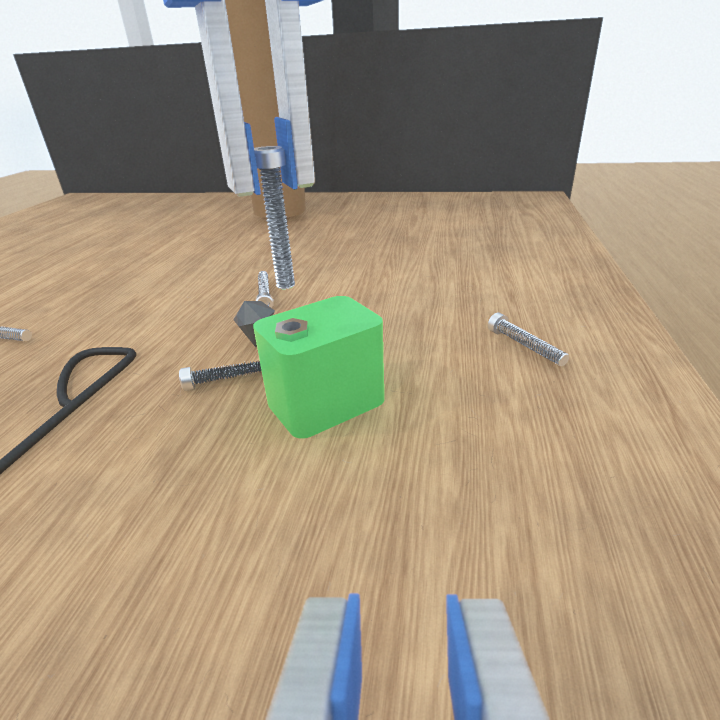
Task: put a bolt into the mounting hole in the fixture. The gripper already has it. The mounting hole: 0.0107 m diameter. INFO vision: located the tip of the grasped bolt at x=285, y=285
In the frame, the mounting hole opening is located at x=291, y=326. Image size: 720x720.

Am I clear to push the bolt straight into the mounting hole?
Yes. It's lined up and straight, so slide it straight in.
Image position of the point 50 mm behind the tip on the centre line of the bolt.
x=272, y=187
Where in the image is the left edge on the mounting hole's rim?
x=281, y=327
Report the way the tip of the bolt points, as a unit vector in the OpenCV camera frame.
[0.04, 0.85, 0.53]
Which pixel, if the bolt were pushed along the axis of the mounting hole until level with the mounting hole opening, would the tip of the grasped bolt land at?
x=291, y=326
